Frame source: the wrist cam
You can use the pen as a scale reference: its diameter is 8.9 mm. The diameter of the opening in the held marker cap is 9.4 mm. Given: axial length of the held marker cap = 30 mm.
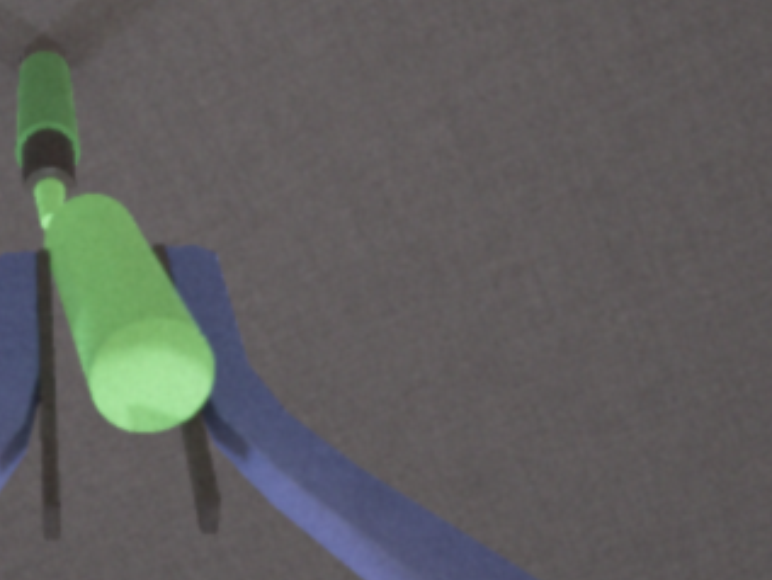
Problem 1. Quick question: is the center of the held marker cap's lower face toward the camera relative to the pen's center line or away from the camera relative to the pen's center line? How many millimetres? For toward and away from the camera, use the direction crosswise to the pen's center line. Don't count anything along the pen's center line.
5 mm toward

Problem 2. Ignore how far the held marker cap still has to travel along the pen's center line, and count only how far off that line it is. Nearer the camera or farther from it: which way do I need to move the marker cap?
Farther from it.

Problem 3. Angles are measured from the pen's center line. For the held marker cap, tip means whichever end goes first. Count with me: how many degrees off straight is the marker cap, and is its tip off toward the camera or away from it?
5 degrees, away from the camera.

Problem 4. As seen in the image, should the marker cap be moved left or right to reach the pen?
Left

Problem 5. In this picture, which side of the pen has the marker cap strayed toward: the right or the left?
It has strayed toward the right.

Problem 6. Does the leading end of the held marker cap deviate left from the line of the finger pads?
yes

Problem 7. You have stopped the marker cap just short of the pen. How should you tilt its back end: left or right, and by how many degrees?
Left, 7°

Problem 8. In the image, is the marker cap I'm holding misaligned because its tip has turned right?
No

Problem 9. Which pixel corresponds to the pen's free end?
[51, 222]

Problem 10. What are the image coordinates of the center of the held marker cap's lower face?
[89, 236]

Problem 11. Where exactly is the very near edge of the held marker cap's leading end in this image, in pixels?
[85, 193]

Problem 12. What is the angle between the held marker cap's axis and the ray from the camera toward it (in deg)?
26

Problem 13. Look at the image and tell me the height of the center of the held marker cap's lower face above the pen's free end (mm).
14

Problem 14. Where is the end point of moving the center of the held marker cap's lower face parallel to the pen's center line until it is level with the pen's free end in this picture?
[83, 187]
